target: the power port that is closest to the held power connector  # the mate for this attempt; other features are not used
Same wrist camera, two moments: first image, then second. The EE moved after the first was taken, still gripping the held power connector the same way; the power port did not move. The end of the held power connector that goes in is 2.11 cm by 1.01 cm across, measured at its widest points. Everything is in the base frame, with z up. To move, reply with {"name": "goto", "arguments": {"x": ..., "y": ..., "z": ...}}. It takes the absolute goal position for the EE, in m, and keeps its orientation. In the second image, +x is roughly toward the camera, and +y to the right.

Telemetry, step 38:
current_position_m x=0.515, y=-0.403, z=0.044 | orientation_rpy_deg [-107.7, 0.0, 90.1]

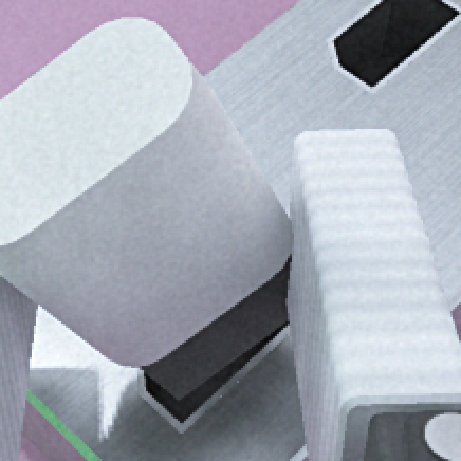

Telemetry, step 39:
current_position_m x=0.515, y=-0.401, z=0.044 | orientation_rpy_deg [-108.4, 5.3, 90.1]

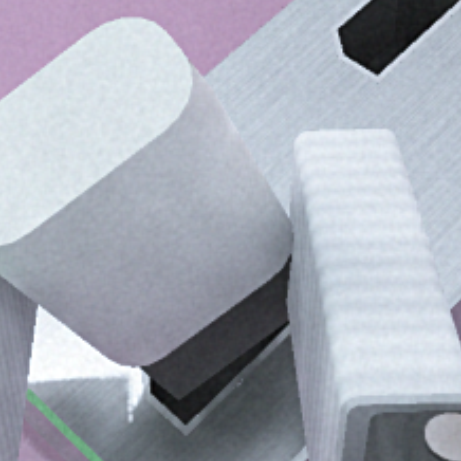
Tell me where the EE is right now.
x=0.515, y=-0.401, z=0.044
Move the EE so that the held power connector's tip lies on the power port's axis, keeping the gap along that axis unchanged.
{"name": "goto", "arguments": {"x": 0.515, "y": -0.403, "z": 0.044}}
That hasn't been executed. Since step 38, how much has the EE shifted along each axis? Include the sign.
x=0.000, y=0.002, z=0.000
